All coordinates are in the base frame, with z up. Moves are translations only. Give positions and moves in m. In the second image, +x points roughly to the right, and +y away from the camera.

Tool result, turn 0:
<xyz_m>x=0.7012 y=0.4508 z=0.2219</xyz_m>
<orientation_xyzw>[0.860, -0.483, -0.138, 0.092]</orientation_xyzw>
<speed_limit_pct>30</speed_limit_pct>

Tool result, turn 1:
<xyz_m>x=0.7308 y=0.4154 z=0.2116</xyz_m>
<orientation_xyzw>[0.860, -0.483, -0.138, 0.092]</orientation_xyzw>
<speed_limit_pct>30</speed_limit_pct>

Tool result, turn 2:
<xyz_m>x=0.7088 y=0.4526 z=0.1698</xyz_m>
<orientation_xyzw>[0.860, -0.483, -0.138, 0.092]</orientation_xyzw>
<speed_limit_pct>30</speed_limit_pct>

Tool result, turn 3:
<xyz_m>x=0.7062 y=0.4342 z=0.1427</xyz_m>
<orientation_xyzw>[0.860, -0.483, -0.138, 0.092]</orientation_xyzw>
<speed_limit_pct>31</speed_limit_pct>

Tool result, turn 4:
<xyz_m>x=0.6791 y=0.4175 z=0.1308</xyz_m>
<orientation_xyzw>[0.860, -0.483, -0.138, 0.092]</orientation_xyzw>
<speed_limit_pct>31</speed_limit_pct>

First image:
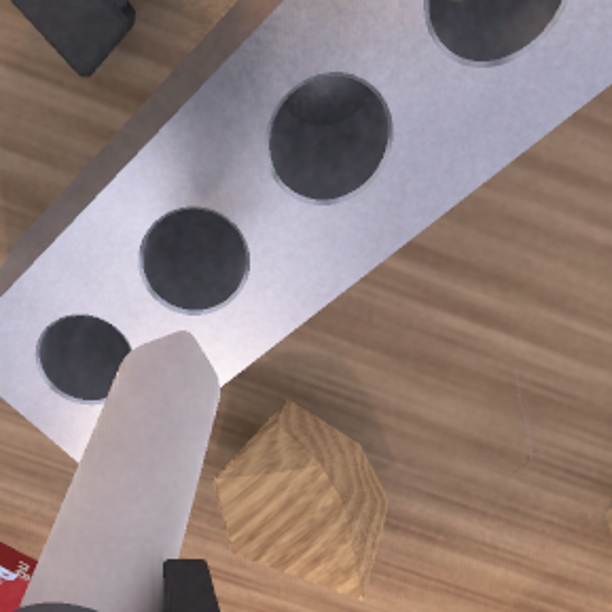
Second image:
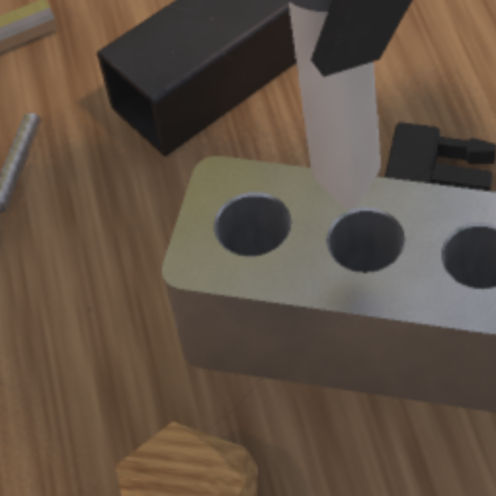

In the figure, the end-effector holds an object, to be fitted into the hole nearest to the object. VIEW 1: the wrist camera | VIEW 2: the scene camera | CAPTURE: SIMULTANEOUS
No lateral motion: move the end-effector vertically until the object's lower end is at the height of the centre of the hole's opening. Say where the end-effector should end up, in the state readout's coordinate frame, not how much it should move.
x=0.6791 y=0.4175 z=0.1094

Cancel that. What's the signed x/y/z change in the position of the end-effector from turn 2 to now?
x=-0.0297 y=-0.0351 z=-0.0390
